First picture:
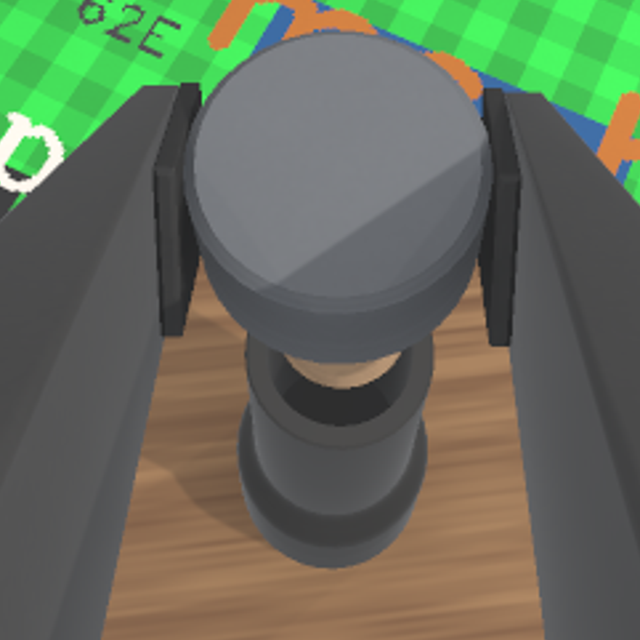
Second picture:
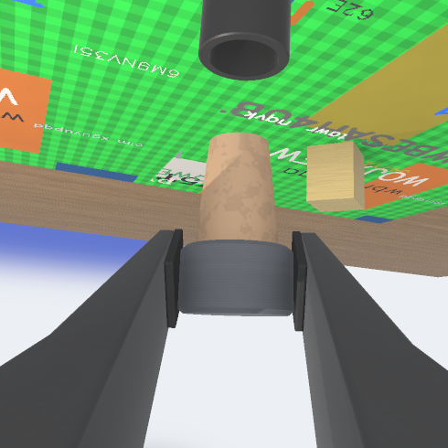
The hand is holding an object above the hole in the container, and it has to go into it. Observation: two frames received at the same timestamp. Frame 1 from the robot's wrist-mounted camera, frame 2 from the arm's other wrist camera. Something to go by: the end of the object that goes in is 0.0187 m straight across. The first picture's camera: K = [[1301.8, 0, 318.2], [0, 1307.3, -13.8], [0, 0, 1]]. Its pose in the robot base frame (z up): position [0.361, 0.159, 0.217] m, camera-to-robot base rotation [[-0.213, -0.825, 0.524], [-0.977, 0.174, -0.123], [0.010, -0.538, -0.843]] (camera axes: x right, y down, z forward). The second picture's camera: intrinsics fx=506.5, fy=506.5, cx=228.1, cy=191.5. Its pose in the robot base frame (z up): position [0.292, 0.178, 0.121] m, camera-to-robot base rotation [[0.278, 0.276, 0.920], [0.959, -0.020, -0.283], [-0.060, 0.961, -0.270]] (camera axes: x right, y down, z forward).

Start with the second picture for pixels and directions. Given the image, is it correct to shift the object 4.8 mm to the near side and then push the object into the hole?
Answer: Not yet. That move goes the wrong way. Swing the object's rear end 2° left, pivoting on its leading end. Shift the object 4.8 mm to the far side. Then guide it straight in.
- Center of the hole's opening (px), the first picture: [339, 350]
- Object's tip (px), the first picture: [341, 321]
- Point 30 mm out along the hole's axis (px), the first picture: [346, 267]
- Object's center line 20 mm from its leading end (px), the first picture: [340, 253]
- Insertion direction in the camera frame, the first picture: [-0.01, 0.54, 0.84]
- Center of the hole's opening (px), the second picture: [243, 59]
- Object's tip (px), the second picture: [239, 143]
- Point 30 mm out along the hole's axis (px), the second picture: [237, 164]
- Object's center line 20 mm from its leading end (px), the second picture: [237, 222]
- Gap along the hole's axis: 26.1 mm
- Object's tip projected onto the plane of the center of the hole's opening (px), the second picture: [244, 49]
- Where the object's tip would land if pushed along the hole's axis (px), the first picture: [336, 388]
